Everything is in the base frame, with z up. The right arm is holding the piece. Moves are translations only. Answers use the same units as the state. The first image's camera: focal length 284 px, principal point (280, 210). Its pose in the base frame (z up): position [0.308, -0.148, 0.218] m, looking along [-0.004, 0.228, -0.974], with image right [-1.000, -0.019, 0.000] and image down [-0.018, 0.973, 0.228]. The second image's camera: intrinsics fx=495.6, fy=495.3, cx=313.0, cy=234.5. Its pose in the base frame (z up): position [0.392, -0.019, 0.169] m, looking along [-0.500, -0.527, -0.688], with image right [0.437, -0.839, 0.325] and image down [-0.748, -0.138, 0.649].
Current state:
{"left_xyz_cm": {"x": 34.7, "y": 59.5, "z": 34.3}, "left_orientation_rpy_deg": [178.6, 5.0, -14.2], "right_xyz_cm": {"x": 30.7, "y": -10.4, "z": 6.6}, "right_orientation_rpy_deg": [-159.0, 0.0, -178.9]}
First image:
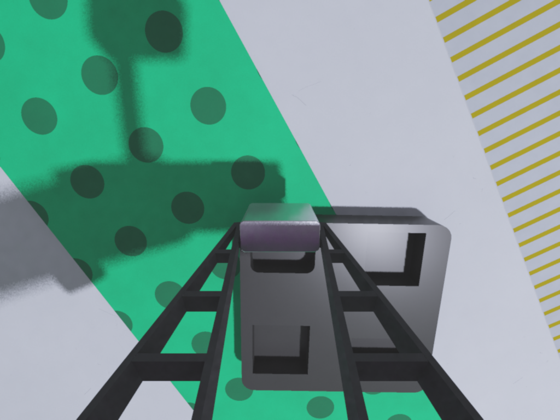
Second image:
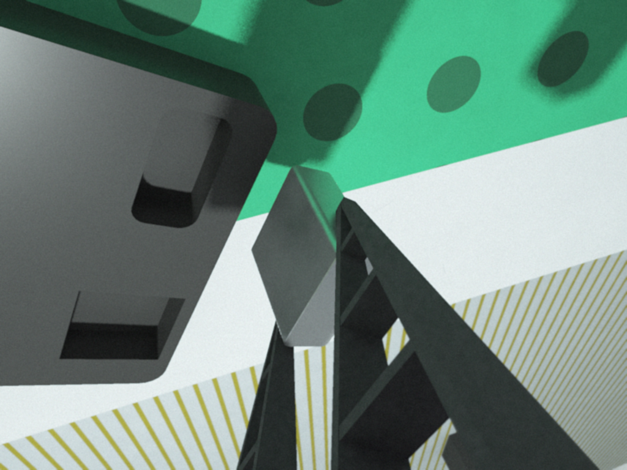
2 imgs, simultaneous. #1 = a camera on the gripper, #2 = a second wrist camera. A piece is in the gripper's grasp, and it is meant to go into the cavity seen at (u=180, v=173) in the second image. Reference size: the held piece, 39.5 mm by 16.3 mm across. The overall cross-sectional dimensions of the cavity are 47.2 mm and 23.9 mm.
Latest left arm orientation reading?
[178.6, 5.0, -14.2]

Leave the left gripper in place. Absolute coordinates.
{"x": 34.7, "y": 59.5, "z": 34.3}

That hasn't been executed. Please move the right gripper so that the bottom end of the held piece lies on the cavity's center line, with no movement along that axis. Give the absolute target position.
{"x": 30.4, "y": -6.8, "z": 6.6}
